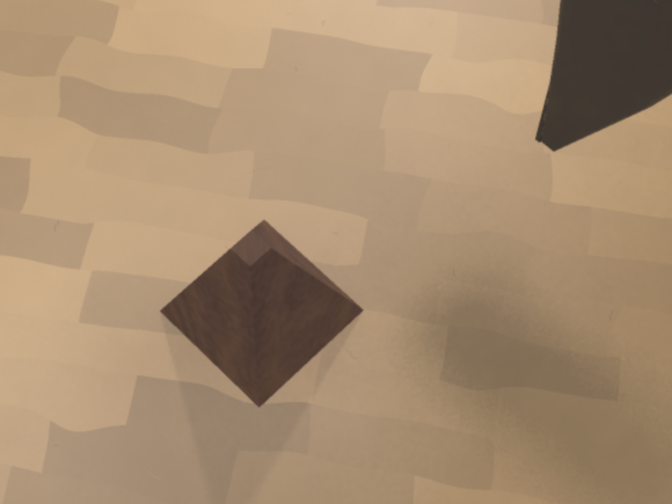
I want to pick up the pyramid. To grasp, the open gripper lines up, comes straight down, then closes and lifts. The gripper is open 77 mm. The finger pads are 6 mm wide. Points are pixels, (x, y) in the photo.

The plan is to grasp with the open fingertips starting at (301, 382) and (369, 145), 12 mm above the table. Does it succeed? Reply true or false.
false
